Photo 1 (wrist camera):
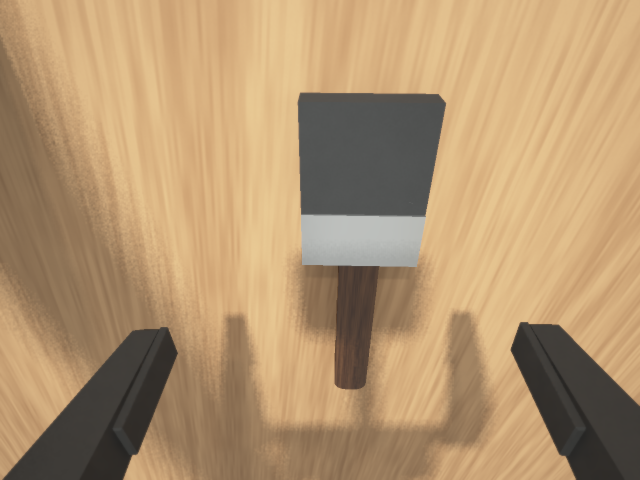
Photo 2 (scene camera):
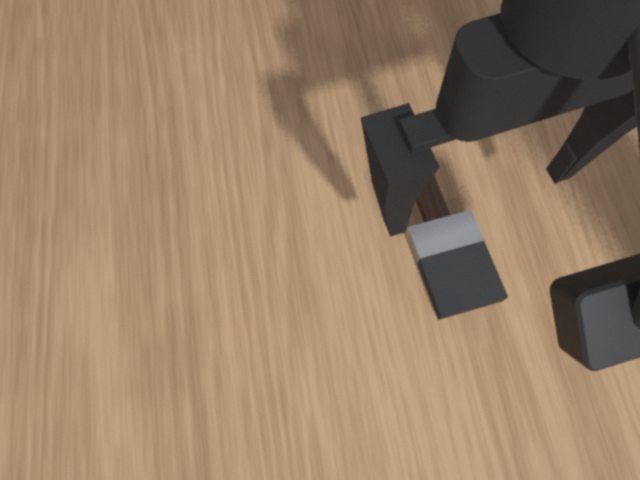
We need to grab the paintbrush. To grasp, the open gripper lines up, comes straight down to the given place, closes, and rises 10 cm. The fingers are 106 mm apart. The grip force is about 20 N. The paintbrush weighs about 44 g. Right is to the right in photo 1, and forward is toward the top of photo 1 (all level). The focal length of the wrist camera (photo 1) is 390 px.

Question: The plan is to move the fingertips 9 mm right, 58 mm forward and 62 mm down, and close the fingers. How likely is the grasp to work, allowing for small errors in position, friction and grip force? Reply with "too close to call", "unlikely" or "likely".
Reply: too close to call

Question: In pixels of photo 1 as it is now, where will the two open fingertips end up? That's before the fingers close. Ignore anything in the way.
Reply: (220, 98) and (519, 86)
